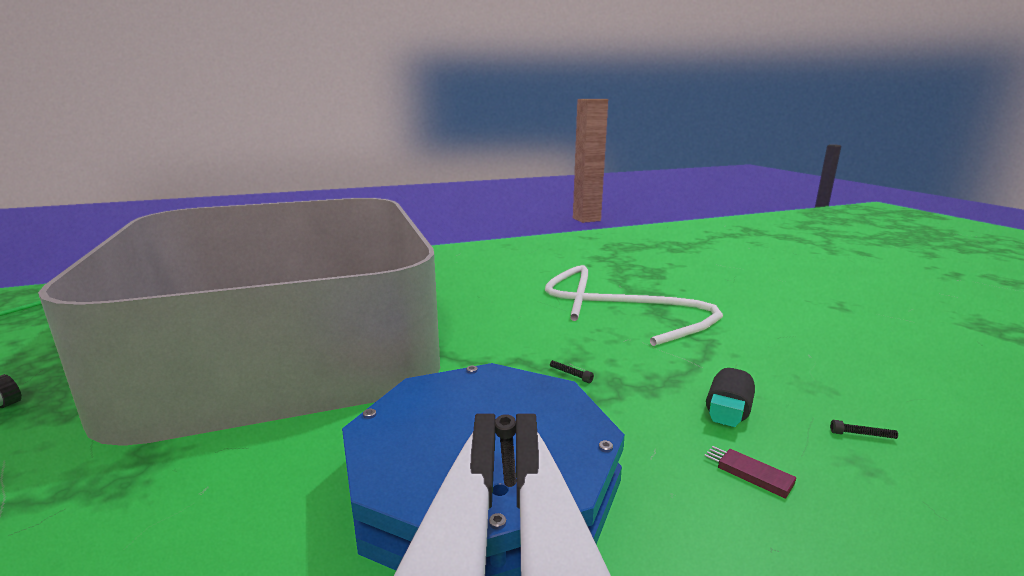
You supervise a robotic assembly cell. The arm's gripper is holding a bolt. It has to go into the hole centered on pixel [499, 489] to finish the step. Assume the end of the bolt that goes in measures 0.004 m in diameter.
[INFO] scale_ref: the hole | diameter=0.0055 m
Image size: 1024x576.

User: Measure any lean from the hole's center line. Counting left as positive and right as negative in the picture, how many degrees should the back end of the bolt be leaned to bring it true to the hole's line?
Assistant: -3°

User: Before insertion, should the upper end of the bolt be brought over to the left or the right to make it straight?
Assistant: right

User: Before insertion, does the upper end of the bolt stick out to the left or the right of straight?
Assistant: left

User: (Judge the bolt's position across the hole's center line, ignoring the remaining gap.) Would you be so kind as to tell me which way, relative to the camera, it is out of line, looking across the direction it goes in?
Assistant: Toward the camera

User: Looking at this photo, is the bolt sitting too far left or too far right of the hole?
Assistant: It's sitting too far right.

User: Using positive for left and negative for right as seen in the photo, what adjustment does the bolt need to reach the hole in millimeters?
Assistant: +3.4 mm

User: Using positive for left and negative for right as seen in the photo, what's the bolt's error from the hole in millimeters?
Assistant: -3.4 mm

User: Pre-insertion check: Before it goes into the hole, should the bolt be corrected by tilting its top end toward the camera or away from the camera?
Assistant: Its top end should be tilted 10° away from the camera.

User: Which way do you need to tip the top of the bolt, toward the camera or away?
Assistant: away

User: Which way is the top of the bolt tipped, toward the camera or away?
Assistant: toward
